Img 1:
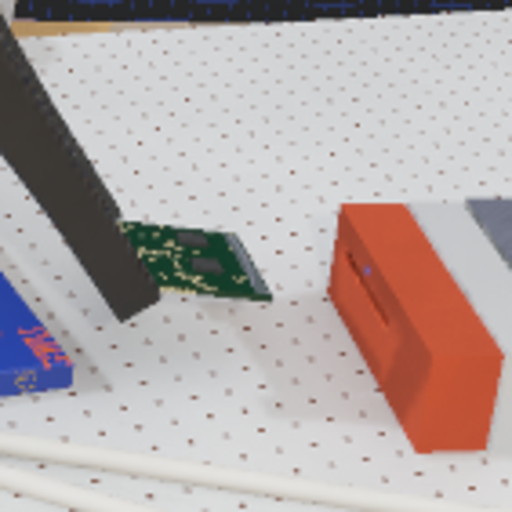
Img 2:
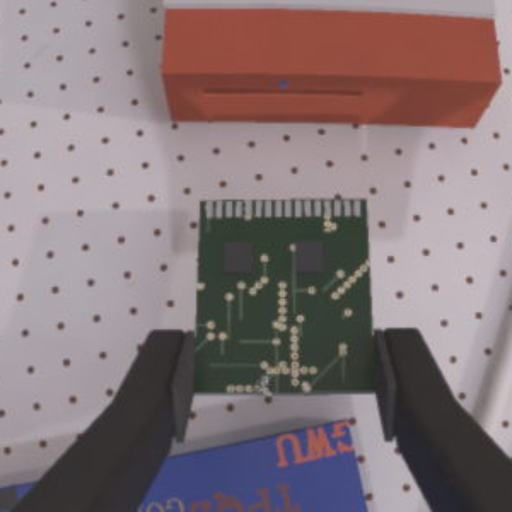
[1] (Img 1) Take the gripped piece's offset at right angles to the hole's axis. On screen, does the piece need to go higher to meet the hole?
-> No
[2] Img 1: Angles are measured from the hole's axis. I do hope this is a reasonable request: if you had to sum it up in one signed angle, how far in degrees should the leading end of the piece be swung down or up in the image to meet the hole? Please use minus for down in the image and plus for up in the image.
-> +6.5°
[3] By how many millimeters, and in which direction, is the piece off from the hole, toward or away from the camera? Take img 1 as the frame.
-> 2.6 mm toward the camera
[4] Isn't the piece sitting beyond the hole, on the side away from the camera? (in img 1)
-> No
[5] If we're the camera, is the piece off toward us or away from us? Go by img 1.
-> toward us
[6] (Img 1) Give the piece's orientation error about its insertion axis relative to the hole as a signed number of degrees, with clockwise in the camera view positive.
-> -2.7°
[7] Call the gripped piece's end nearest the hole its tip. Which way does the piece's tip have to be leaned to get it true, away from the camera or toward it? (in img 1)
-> Toward
